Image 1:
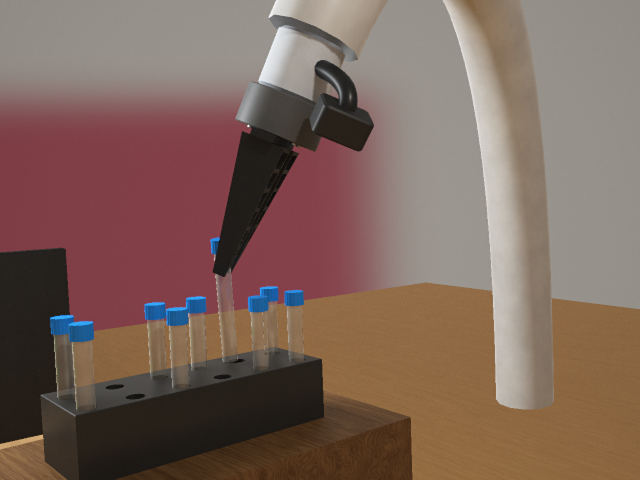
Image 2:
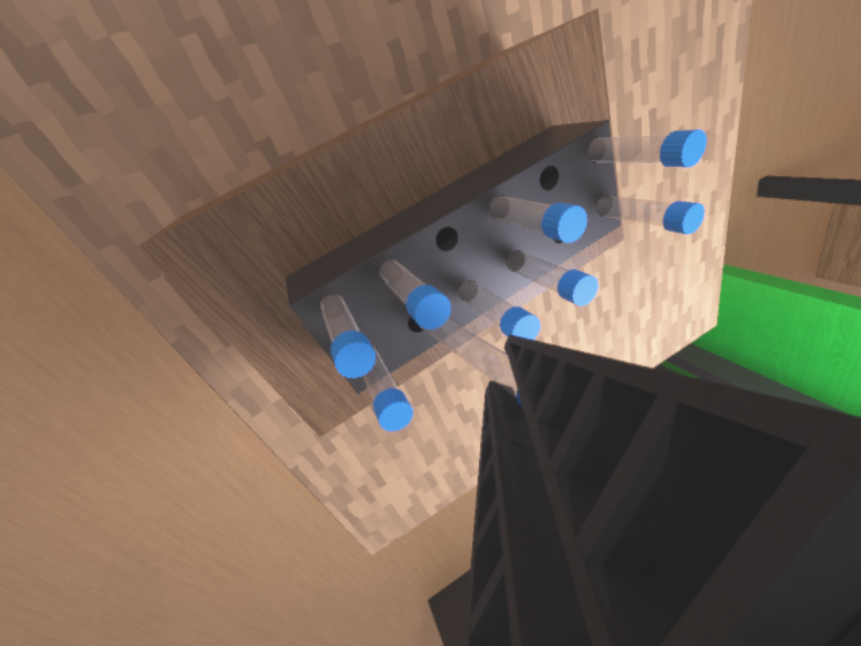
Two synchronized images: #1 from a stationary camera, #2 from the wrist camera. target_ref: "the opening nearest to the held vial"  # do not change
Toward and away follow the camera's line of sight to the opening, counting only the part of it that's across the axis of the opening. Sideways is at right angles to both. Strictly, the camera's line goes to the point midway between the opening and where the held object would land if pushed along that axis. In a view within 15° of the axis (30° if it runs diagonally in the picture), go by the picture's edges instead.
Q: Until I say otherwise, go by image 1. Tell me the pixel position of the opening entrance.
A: (236, 360)
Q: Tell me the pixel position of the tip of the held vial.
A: (230, 360)
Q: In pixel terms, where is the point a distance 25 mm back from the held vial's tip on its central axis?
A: (228, 332)
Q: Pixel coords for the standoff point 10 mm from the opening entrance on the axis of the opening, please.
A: (236, 349)
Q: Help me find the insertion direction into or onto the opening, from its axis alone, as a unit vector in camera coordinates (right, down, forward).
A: [0.04, 1.00, 0.07]
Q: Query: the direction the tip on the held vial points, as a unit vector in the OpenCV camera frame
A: [0.05, 0.98, 0.20]
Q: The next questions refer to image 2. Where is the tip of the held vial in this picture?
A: (427, 320)
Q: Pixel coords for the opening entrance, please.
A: (418, 322)
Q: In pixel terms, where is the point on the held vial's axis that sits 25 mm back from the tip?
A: (446, 332)
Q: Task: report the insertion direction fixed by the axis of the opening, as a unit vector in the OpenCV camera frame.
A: [-0.39, -0.39, 0.84]
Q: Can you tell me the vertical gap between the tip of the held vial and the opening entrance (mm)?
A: 1
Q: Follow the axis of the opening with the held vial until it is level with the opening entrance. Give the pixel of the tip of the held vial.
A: (427, 319)
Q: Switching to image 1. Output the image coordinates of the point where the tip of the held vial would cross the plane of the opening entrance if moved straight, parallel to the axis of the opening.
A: (230, 361)
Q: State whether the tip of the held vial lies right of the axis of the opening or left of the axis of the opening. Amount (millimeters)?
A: 5 mm left
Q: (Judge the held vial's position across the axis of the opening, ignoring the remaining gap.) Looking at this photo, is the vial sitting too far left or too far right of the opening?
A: It's sitting too far left.
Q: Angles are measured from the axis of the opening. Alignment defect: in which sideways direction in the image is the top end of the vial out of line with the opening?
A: Left
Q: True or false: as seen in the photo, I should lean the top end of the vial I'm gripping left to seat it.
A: False
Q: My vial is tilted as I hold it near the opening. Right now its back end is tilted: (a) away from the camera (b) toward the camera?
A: b
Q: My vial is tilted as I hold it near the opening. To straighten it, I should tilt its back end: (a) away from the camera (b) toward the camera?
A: a
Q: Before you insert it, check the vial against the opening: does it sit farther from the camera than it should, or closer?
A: Closer
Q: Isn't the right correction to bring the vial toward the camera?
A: No
